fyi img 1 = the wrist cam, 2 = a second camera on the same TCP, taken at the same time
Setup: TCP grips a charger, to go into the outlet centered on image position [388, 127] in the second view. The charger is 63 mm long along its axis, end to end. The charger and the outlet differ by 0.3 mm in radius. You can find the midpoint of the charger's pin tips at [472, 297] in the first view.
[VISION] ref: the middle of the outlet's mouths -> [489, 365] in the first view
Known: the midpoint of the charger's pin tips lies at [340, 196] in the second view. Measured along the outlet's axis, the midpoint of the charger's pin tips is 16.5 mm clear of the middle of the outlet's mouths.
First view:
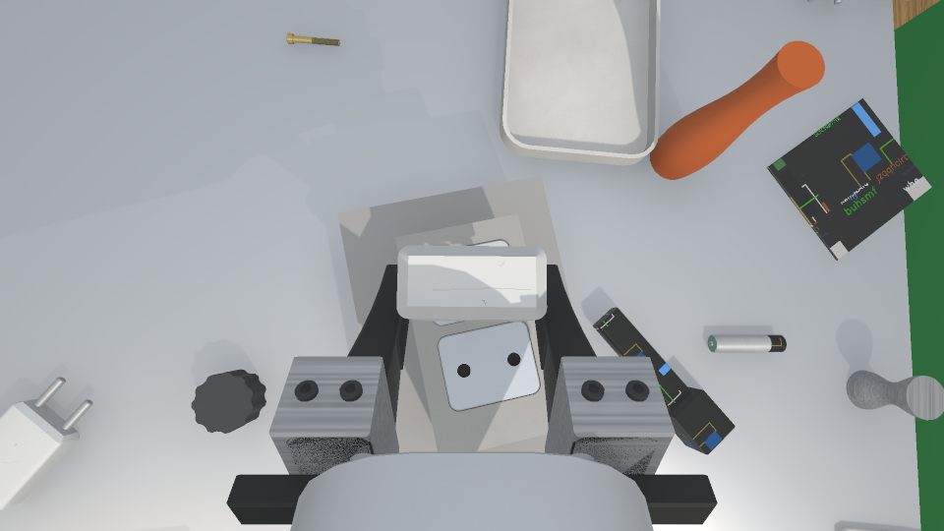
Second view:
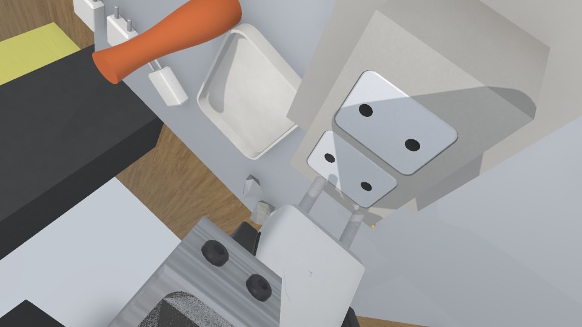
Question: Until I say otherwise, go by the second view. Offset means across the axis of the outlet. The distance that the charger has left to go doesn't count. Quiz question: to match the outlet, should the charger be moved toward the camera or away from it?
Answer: Toward it
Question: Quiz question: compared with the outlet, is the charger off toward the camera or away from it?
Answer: Away from it
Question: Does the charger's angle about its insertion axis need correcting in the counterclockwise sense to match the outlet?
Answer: Yes.
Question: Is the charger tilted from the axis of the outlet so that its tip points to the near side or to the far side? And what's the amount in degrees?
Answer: Near side, 1°
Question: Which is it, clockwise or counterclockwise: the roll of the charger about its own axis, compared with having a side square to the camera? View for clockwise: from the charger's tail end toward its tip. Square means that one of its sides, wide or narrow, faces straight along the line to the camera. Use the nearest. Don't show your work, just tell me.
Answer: Clockwise
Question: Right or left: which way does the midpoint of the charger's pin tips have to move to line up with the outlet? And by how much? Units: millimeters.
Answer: Right, 0.1 mm
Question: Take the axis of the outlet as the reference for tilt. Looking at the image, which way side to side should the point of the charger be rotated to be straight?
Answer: Right
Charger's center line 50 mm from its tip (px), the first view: [472, 286]
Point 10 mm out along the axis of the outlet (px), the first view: [492, 366]
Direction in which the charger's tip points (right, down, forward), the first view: [0.00, 0.12, 0.99]
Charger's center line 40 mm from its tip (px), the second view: [286, 295]
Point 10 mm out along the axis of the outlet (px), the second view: [376, 145]
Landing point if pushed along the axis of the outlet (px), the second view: [360, 168]
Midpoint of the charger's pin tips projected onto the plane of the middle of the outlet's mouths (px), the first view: [468, 300]
